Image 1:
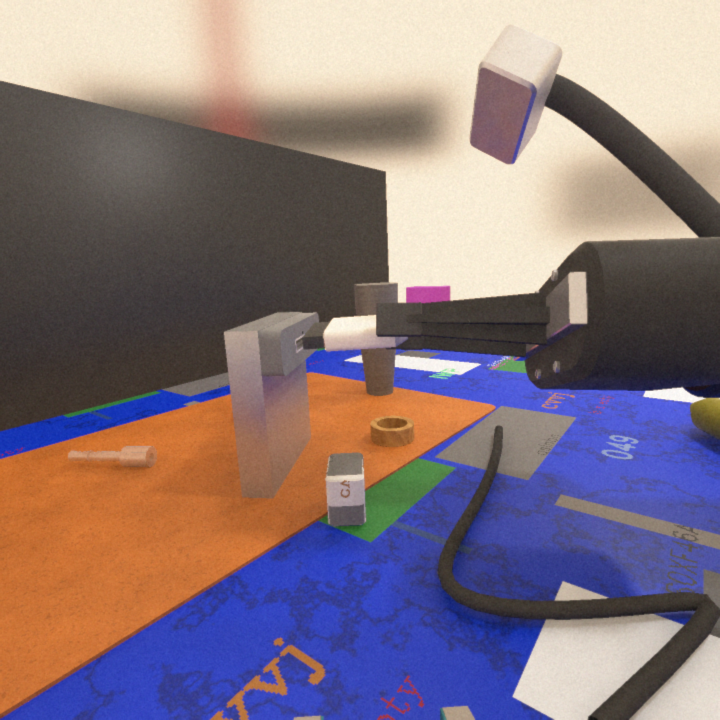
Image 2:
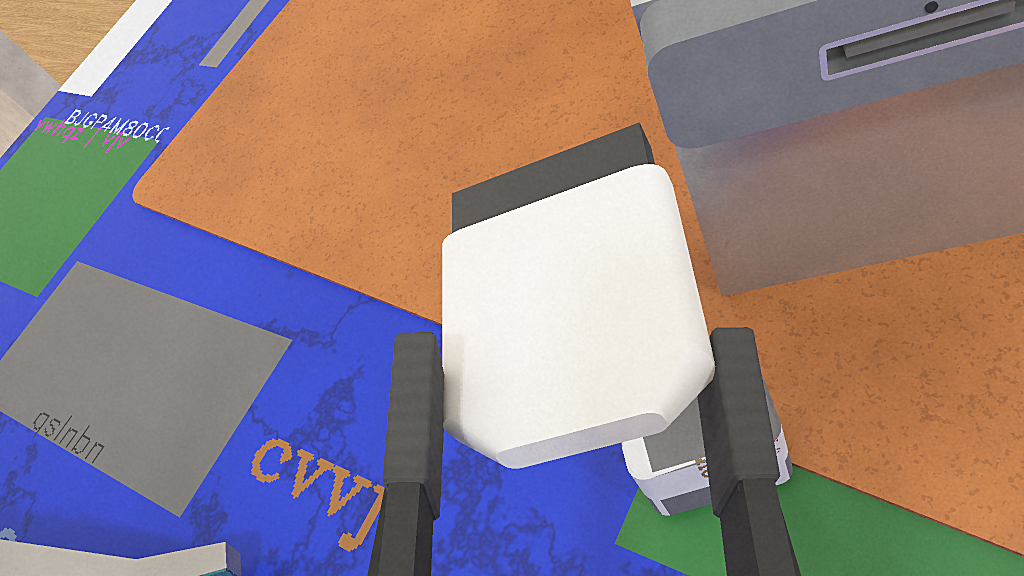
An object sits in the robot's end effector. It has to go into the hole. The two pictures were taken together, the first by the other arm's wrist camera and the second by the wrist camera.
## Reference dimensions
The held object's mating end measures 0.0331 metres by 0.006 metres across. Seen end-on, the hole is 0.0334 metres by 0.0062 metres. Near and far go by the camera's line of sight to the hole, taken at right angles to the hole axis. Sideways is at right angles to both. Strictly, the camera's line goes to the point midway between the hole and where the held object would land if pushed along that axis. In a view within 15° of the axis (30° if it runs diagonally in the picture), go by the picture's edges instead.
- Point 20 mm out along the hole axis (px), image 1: [333, 340]
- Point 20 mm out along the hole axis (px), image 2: [968, 117]
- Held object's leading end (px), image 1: [308, 335]
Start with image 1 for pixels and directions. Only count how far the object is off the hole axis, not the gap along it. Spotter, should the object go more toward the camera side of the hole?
No
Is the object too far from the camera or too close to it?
Too close to the camera, by 65.7 mm.
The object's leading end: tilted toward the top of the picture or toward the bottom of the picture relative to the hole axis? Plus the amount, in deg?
Down, 3 degrees
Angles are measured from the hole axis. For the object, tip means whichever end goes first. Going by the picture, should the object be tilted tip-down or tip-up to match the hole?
tip-up
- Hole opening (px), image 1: [303, 341]
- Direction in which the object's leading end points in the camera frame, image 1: [-0.99, 0.06, 0.10]
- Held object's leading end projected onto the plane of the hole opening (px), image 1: [269, 336]
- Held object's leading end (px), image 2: [549, 170]
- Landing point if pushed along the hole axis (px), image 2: [544, 82]
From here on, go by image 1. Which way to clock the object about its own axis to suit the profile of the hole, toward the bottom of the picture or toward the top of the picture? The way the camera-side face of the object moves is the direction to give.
Up
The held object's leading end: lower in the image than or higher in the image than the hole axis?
Higher
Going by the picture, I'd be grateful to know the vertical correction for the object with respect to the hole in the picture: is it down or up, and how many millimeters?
Down, 3.4 mm
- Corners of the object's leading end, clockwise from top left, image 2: [451, 192], [639, 121], [651, 146], [468, 213]
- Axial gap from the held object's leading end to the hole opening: 20.9 mm
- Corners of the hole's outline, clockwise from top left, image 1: [295, 341], [309, 332], [309, 341], [296, 351]
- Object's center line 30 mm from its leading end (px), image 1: [368, 331]
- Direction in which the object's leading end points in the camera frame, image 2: [-0.05, -0.79, 0.61]
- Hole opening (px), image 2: [929, 33]
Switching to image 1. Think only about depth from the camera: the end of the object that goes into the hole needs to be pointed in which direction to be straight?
Away from the camera
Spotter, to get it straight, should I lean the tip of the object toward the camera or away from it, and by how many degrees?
Away from the camera, 3°
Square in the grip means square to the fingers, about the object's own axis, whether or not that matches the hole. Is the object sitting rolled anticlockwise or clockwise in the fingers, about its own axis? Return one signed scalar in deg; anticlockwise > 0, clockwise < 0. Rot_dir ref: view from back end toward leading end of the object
24
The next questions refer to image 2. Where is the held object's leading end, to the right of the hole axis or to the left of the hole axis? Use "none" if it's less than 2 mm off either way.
Left
